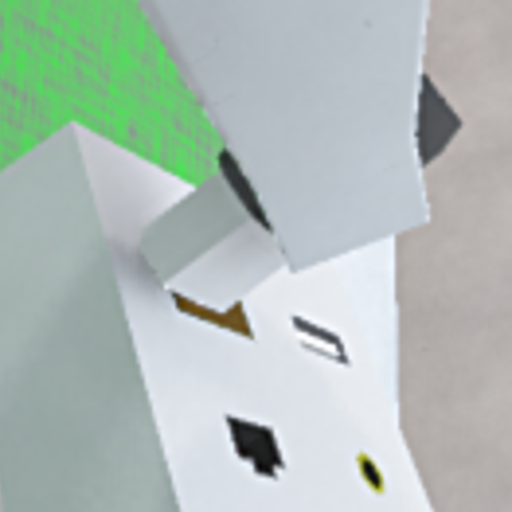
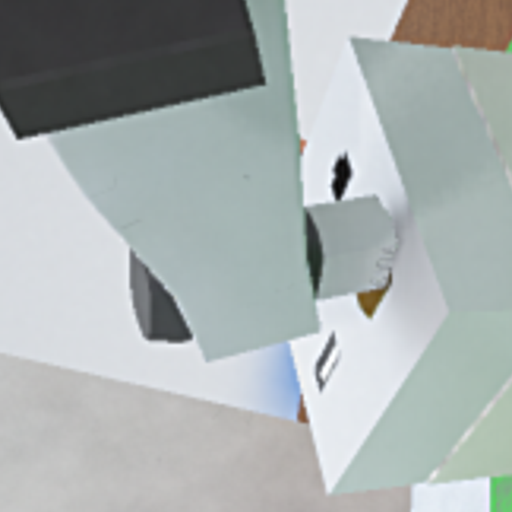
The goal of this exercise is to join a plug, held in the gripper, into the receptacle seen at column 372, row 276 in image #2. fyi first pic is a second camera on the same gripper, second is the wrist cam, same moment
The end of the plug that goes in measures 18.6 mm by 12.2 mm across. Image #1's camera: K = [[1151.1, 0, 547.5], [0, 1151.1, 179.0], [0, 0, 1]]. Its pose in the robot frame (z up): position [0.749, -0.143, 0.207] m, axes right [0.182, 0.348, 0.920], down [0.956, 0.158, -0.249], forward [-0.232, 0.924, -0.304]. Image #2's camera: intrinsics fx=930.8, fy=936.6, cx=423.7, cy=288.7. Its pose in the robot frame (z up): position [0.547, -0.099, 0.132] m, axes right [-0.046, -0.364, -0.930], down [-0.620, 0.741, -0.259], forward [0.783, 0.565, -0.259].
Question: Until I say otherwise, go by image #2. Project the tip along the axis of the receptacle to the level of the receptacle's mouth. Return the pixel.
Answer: x=387, y=245
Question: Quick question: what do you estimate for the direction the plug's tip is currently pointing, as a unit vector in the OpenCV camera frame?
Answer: [0.87, -0.19, 0.45]
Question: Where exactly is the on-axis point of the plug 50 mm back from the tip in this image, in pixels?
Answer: x=146, y=290
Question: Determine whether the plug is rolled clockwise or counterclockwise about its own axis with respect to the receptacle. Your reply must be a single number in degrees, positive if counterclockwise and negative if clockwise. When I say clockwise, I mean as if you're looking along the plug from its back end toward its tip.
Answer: 7
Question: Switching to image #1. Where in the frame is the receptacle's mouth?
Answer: x=206, y=292
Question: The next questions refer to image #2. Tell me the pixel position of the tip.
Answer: x=380, y=245
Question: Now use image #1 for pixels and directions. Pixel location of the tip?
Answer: x=175, y=271
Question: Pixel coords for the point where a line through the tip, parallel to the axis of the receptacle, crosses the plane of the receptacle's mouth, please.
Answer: x=167, y=277
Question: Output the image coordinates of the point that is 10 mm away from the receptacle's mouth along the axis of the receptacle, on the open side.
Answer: x=253, y=260
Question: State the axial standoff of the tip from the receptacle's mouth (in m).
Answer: 0.0017 m
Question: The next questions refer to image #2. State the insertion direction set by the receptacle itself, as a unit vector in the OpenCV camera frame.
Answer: [0.89, -0.01, 0.46]
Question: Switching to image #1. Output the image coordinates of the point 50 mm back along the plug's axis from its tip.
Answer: x=423, y=85
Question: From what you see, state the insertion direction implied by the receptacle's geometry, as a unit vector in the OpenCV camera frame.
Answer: [-0.83, 0.54, 0.14]
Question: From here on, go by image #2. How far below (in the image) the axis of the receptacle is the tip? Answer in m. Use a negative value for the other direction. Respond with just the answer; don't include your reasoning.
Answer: -0.0068
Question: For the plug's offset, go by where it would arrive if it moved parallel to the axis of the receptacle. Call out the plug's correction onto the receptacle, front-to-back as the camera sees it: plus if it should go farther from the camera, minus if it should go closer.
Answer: +7.8 mm
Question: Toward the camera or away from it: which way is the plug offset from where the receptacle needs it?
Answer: Toward
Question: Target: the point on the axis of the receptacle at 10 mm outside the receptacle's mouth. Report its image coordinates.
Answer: x=331, y=276
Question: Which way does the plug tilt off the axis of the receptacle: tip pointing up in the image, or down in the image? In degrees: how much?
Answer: up, 10°
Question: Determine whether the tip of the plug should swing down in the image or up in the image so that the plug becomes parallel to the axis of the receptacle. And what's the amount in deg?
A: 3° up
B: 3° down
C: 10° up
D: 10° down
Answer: D
